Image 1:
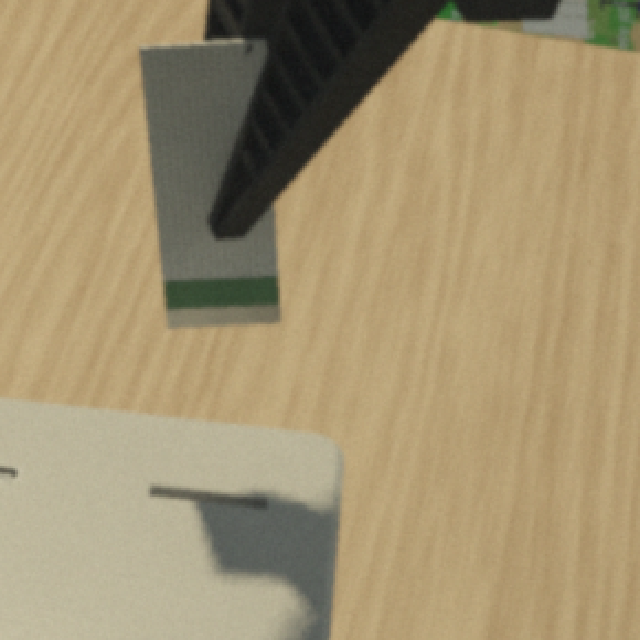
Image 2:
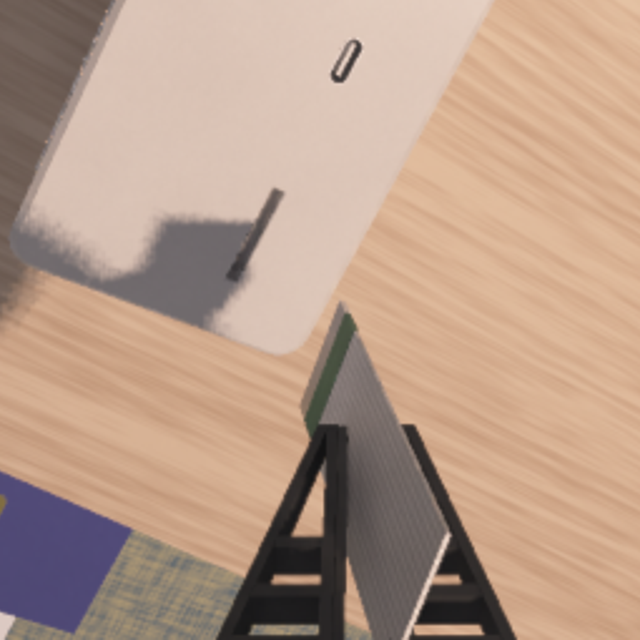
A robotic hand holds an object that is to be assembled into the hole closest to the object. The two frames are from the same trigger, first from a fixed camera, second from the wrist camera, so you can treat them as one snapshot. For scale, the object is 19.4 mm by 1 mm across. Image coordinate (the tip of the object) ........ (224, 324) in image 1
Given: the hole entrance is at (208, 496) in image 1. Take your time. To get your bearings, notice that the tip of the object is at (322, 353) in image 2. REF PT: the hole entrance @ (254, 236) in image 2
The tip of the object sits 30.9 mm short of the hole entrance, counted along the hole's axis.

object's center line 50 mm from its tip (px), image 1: (204, 69)
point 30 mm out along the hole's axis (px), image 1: (216, 375)
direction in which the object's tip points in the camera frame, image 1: [0.09, 0.78, 0.62]
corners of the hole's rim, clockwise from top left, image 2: (272, 188), (284, 192), (237, 282), (225, 278)
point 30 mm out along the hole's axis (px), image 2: (257, 326)
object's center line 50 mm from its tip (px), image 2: (406, 577)
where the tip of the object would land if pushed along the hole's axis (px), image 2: (310, 257)
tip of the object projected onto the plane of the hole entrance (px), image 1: (215, 448)
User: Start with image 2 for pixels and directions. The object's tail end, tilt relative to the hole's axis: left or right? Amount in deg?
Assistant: right, 7.2°
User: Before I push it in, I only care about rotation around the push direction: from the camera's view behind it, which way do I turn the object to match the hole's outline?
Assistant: Clockwise
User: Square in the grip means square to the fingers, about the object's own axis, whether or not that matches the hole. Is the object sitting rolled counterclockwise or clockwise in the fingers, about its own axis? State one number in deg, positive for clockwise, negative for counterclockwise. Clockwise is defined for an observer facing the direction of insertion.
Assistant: +20.8
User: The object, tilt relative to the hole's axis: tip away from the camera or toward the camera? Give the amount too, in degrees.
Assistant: away, 3.8°
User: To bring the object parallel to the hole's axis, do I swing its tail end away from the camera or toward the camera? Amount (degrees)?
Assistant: away, 3.8°
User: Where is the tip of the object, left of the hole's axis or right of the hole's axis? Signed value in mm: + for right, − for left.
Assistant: +10.1
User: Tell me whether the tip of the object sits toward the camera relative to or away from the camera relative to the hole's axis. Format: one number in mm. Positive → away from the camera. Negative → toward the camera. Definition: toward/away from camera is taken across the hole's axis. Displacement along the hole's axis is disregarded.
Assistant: +5.7
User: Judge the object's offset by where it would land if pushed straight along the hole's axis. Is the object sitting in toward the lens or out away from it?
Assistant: out
